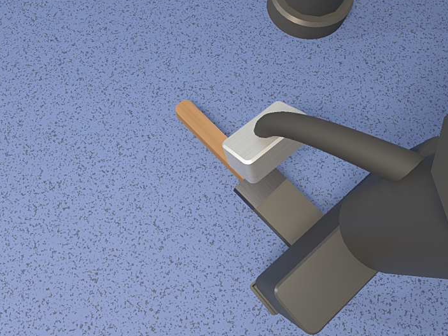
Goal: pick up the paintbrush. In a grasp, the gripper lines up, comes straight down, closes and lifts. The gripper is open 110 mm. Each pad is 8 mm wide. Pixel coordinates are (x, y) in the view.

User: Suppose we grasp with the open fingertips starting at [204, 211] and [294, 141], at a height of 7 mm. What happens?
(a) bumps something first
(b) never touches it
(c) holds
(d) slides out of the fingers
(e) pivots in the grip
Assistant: c
